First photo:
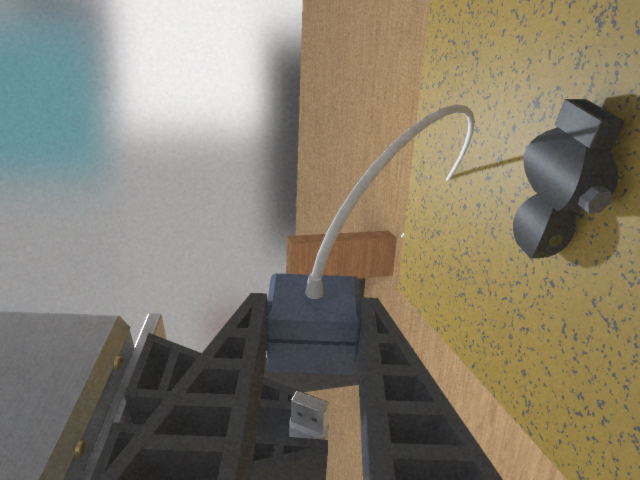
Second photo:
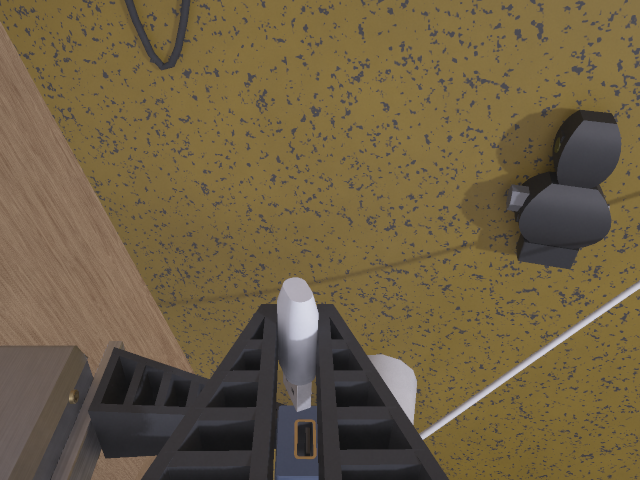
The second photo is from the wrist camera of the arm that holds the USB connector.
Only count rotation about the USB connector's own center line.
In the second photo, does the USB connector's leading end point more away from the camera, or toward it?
Away
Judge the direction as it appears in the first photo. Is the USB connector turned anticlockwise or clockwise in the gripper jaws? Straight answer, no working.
Clockwise
